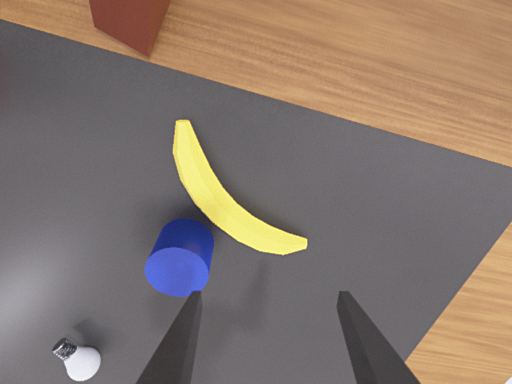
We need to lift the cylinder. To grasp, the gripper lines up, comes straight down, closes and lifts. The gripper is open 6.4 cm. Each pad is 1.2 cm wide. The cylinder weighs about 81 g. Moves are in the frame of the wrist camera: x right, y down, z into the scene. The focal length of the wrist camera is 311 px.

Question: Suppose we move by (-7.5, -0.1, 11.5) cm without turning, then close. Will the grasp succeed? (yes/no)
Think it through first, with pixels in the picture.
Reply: Open fingertips: (136, 250) and (212, 250)
Their height above the table: 2.9 cm
Way in: clear.
The fingers overlap it by 1.4 cm from their tips.
Width at the pads: 5.0 cm
Once gripped, the pads press on it about 15° from head-on.
Weight: about 81 g
Center of mass: (182, 256), 1.2 cm horizontally from the middle of where it's gripped
The pads can hold that.
Answer: yes
